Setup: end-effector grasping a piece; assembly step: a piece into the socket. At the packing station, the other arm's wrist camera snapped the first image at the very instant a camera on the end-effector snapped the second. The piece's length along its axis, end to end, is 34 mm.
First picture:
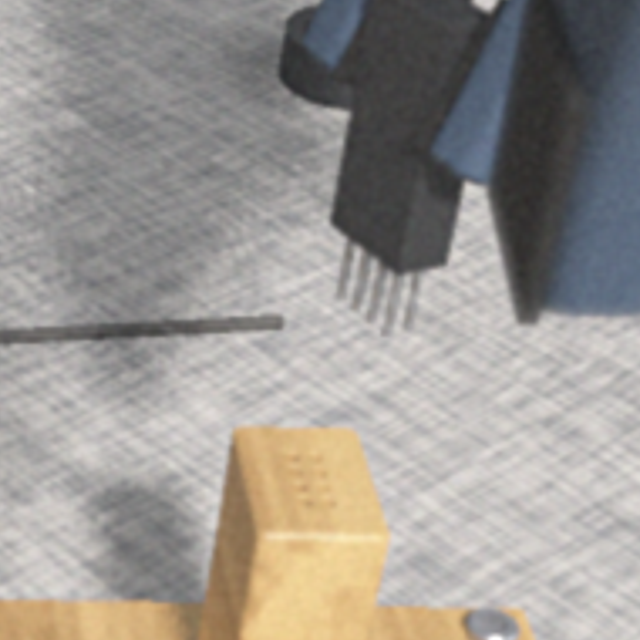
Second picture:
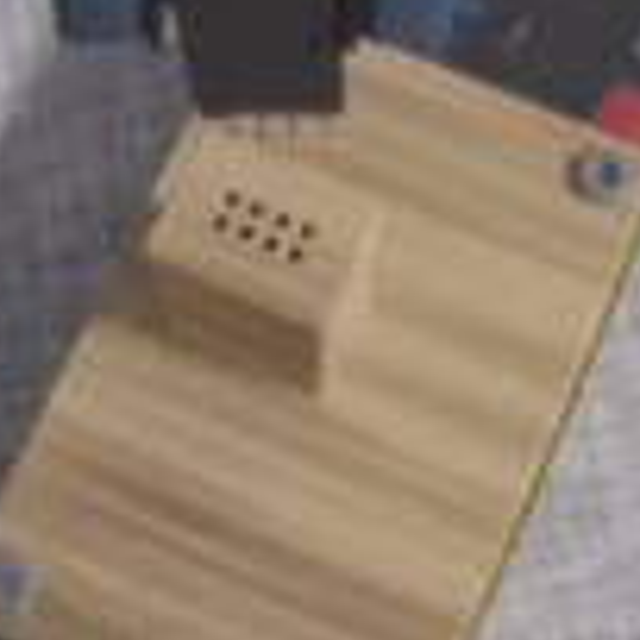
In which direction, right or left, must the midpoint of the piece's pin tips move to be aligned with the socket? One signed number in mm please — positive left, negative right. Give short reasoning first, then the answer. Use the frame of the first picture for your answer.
Tip at (373, 313), socket at (309, 479)
Gap along the axis ≈ 21.5 mm
Pushed straight in, it lands at (339, 483)
Its miss has a component of 30.4 px right
Scale that way ≈ 9.69 px/mm
Offset = 30.4 / 9.69 = 3.1 mm
Final answer: +3.1

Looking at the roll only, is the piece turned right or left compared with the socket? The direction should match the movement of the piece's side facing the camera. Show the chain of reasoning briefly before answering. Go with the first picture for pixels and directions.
Across its tip, its midline runs from (359, 316) to (387, 310)
Matched to the socket, that would run from (356, 313) to (390, 314)
So it's rolled about 24° right
Final answer: right

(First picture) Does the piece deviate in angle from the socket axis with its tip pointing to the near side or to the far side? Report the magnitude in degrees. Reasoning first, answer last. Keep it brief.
If it were straight, the piece would be seen about 58° from end-on
It's seen about 62° from end-on
Its rear end leans 62 - 58 = 4° to the far side, so its tip points to the near side
Final answer: near side, 4 deg
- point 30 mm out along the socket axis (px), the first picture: (355, 236)
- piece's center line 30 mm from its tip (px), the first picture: (429, 35)
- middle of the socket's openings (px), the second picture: (263, 225)
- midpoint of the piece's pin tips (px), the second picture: (278, 119)
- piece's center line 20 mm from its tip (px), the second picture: (259, 10)
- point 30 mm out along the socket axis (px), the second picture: (252, 112)
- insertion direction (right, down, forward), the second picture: [0.06, 0.39, 0.92]
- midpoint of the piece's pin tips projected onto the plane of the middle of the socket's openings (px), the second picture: (283, 199)
